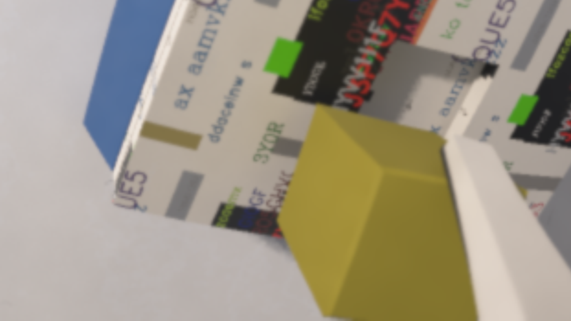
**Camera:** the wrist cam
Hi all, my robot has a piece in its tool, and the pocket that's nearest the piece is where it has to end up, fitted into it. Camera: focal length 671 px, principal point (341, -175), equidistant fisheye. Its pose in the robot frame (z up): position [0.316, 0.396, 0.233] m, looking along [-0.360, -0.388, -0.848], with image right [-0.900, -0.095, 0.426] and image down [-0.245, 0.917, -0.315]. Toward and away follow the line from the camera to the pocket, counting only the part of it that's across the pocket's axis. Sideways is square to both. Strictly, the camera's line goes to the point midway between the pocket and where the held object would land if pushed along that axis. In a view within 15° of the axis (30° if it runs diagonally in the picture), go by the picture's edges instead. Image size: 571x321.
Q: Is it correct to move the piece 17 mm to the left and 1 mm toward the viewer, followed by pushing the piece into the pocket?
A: Not yet. That move goes the wrong way. Swing the piece's tail end 9° to the left and 17° away from the viewer, pivoting on its tip. Shift the piece 17 mm to the right and 1 mm toward the viewer. Then slide it straight in.
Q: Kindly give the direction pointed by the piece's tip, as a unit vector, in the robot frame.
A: [-0.14, -0.20, -0.97]
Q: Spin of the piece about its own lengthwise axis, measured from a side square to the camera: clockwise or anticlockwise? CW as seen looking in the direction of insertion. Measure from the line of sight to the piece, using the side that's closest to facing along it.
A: anticlockwise
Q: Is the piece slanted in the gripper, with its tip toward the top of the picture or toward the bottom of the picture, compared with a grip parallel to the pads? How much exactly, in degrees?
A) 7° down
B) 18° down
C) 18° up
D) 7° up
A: B
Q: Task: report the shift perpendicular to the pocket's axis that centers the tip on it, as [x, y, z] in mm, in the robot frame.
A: [-11.8, -10.3, 6.9]
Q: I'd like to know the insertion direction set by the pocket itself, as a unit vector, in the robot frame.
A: [-0.06, -0.50, -0.86]
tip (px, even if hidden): (356, 176)
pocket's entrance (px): (422, 106)
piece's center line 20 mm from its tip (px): (393, 217)
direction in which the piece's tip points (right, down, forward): [-0.26, 0.16, 0.95]
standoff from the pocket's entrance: 7 mm
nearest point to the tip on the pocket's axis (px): (436, 127)
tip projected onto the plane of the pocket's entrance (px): (345, 153)
